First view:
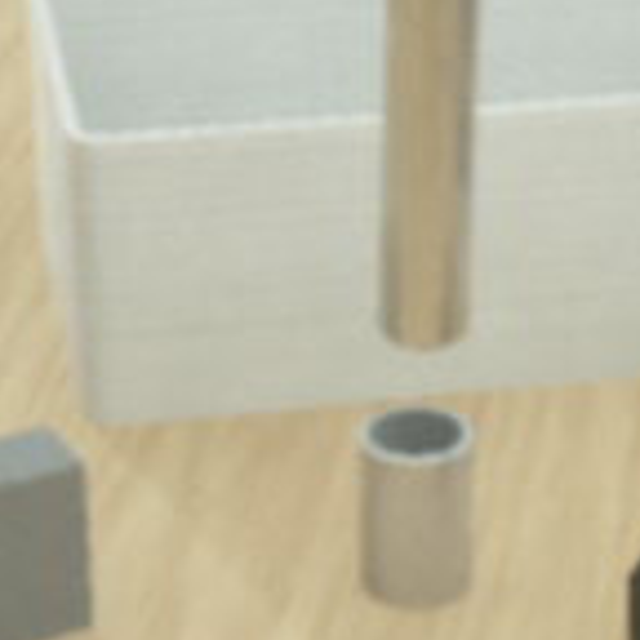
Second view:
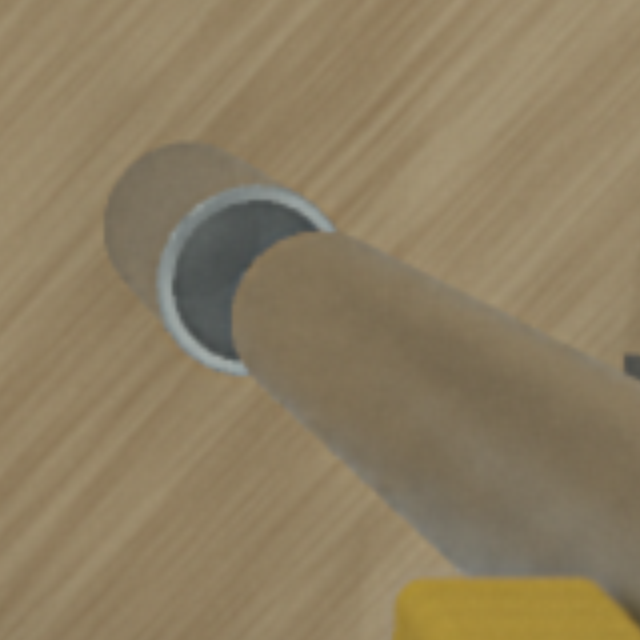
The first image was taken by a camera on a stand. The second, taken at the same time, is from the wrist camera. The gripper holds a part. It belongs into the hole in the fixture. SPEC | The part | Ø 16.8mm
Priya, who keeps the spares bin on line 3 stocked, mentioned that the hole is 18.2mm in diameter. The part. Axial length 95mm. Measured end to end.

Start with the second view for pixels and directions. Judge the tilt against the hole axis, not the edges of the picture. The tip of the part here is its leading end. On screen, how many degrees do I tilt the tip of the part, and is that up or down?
2°, up
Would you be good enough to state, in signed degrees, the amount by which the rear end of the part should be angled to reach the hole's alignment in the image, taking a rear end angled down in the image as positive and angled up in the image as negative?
+2°
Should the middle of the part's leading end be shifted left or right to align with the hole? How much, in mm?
0 mm
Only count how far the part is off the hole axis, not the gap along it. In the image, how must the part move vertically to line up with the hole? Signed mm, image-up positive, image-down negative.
-2 mm
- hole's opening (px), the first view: [416, 432]
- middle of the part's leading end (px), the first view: [422, 330]
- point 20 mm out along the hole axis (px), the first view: [415, 336]
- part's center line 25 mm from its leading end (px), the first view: [426, 207]
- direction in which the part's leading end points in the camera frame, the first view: [-0.05, 0.87, 0.50]
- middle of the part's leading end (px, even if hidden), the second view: [315, 315]
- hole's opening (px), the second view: [254, 282]
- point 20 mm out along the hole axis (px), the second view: [311, 329]
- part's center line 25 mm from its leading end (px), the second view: [406, 379]
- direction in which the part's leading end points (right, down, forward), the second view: [-0.06, -0.12, 0.99]
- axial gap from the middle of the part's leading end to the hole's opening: 22 mm
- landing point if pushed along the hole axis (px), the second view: [252, 265]
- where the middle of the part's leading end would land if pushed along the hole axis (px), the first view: [423, 436]
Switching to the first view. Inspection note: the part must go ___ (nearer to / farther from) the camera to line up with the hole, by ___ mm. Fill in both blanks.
Farther from, 1 mm
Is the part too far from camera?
No
